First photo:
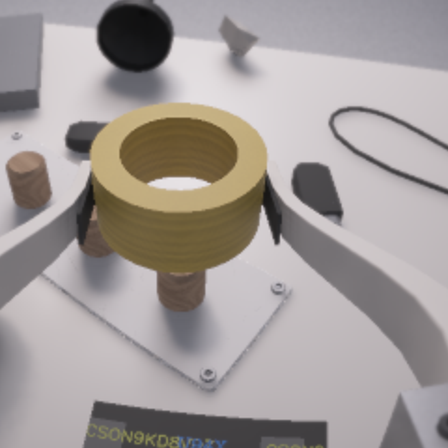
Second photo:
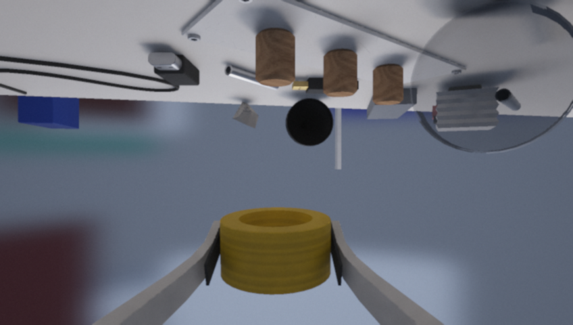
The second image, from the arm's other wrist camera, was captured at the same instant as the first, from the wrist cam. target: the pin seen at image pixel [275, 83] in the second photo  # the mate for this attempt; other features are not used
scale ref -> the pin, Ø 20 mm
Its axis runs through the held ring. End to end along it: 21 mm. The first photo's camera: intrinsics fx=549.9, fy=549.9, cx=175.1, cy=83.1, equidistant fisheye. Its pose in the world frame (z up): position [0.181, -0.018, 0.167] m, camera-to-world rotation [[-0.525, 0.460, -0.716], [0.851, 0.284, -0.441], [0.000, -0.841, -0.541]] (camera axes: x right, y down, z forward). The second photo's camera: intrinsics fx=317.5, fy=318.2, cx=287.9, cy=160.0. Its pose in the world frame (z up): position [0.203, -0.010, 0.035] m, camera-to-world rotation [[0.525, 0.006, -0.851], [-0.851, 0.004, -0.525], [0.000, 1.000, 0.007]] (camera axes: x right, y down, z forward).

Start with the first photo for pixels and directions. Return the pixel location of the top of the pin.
(181, 259)
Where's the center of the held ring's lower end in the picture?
(178, 211)
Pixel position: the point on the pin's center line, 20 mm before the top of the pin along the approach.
(182, 225)
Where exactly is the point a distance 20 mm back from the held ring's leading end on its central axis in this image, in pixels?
(178, 153)
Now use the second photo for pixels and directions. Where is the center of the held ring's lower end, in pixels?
(275, 217)
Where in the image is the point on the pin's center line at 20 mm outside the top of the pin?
(275, 123)
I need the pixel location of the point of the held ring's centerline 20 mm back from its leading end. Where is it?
(276, 266)
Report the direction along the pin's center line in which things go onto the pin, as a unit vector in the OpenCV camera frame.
[0.00, -1.00, -0.01]
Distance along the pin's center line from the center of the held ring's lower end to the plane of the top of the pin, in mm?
61 mm
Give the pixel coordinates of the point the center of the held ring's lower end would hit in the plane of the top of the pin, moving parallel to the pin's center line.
(275, 63)
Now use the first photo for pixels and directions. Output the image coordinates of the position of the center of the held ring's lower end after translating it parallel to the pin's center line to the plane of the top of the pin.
(178, 330)
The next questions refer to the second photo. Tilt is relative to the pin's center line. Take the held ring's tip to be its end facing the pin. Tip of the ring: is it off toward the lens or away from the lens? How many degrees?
Toward the lens, 2°
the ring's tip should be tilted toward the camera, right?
no
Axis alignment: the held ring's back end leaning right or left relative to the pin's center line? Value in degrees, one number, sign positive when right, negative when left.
0
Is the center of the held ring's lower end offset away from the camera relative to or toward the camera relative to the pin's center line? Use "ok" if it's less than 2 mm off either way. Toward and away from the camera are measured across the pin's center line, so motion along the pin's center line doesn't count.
Toward
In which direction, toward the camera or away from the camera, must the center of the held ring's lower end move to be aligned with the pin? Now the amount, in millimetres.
Away, 33 mm
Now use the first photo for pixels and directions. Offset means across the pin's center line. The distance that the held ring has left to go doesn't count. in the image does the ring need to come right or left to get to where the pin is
right
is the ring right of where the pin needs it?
no
